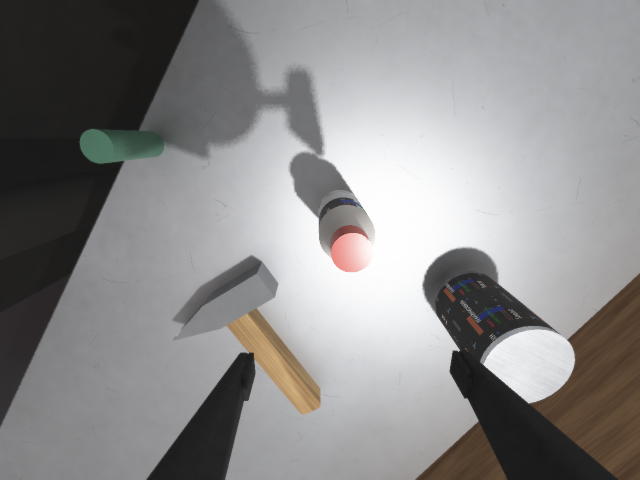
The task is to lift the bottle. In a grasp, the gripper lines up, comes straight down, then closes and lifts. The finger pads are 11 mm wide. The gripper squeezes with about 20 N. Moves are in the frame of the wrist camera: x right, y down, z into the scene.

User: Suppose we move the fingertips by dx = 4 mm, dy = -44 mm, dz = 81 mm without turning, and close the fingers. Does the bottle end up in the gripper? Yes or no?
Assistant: Yes
